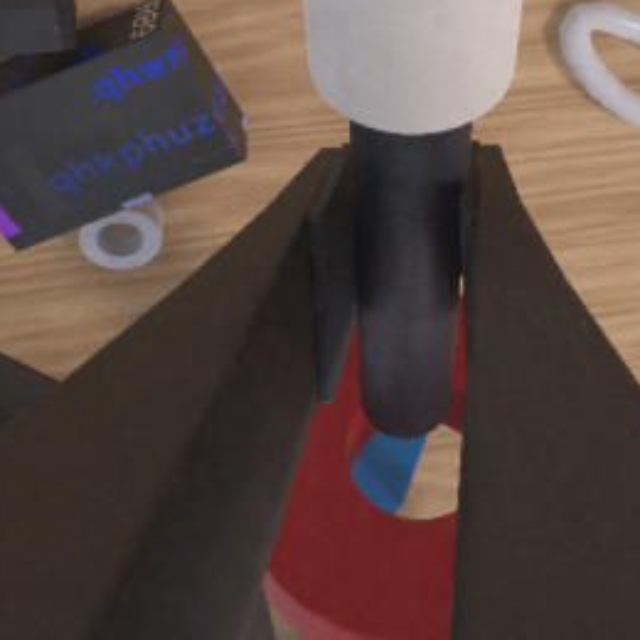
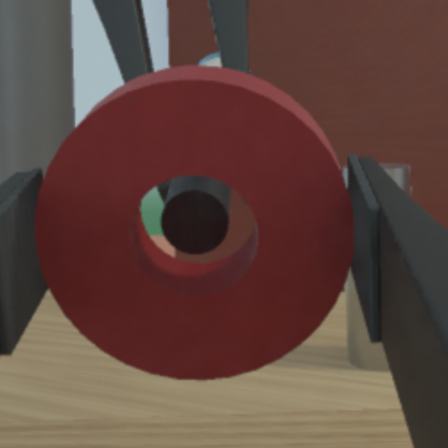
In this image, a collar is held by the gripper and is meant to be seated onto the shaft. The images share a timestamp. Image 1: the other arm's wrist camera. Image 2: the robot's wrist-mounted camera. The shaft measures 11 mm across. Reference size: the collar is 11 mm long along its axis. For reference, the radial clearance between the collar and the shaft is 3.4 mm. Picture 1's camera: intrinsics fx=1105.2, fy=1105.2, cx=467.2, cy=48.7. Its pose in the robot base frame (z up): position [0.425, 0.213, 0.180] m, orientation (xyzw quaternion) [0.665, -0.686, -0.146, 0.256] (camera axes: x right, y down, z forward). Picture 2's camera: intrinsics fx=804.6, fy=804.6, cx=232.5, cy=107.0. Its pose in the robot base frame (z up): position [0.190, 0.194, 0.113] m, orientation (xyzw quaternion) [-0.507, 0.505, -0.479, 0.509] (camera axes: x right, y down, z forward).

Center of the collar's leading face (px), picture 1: (420, 445)
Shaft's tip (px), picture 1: (406, 395)
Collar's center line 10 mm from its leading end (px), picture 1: (418, 481)
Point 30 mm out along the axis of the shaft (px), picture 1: (404, 502)
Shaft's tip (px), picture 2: (194, 222)
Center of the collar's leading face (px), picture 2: (199, 208)
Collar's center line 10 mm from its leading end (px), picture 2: (194, 233)
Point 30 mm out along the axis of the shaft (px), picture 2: (177, 310)
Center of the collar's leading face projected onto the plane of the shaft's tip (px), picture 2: (201, 198)
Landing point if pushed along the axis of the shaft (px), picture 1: (420, 426)
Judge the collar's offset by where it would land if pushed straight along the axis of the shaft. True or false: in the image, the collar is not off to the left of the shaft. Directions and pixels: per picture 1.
True
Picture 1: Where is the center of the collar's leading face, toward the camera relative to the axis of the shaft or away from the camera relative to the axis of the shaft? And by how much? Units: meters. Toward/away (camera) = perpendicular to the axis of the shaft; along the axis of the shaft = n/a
Toward, 0.004 m
